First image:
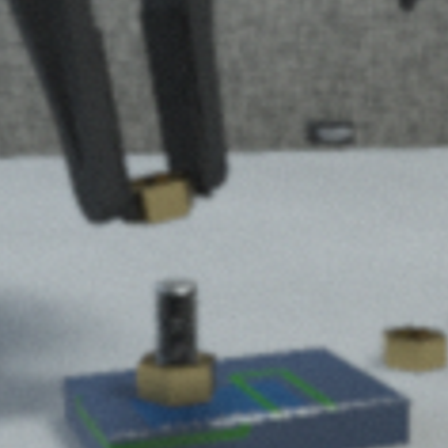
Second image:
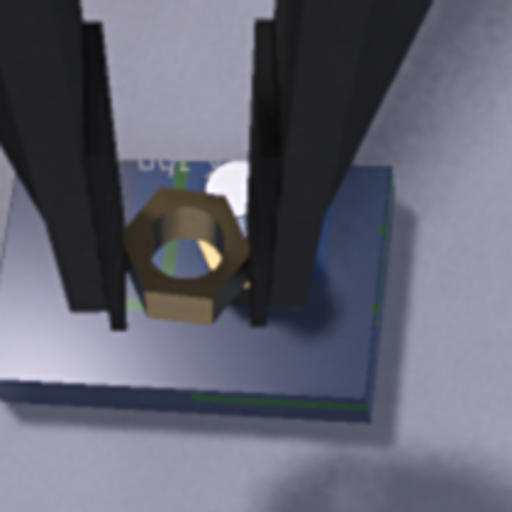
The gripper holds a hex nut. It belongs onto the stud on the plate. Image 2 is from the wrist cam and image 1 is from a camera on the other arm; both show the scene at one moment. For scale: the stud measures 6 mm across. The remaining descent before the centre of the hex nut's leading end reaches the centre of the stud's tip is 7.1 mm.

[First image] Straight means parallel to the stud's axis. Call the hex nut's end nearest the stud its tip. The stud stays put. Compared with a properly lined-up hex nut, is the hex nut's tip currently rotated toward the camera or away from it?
The tip is rotated 6° away from the camera.
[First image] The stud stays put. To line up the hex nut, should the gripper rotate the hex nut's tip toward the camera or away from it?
Rotate the tip 6° toward the camera.
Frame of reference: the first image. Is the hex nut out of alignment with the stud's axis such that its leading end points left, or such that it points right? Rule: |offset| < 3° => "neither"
Right
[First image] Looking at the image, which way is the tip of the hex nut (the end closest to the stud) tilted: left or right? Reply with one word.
right
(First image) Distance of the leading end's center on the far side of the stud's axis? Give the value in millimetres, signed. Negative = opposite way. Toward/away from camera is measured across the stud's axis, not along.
+11.8
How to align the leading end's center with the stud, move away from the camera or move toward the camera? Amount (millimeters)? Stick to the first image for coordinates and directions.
11.8 mm toward
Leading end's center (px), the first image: [159, 215]
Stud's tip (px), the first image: [175, 283]
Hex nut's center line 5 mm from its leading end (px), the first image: [153, 180]
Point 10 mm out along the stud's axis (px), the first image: [173, 207]
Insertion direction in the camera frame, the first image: [0.03, 0.97, 0.22]
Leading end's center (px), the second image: [186, 272]
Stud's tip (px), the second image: [235, 188]
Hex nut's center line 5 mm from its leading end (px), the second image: [185, 243]
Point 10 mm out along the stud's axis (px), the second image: [216, 128]
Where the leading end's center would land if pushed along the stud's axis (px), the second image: [201, 307]
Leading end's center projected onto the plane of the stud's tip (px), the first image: [160, 265]
